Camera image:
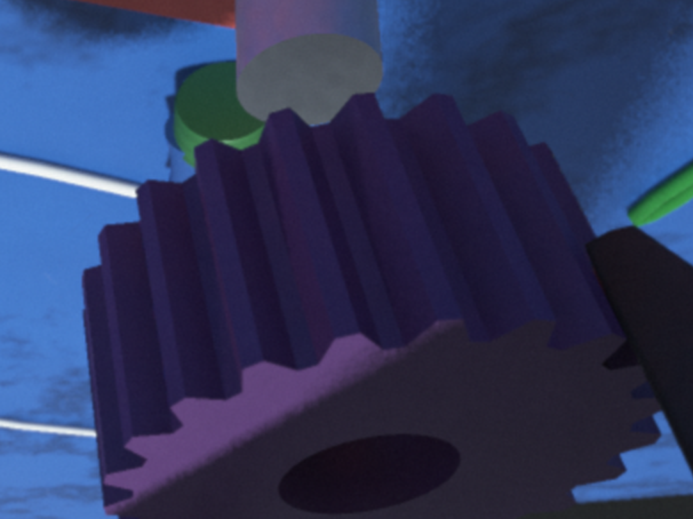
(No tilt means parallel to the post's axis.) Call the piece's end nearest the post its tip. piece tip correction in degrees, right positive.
10.2
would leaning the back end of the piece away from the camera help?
yes
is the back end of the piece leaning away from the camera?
no
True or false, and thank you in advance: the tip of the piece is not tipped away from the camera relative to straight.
False
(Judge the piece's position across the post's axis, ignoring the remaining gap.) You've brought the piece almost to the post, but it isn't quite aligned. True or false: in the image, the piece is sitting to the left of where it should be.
True
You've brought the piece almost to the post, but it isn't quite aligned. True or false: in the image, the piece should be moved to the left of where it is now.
False
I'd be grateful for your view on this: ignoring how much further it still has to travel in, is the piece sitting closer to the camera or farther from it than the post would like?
farther
